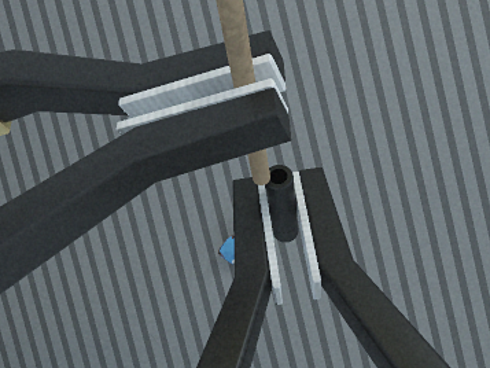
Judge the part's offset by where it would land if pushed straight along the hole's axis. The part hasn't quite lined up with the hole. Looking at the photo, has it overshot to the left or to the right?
It has overshot to the left.
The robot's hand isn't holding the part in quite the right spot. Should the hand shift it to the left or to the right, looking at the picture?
It should shift it to the right.
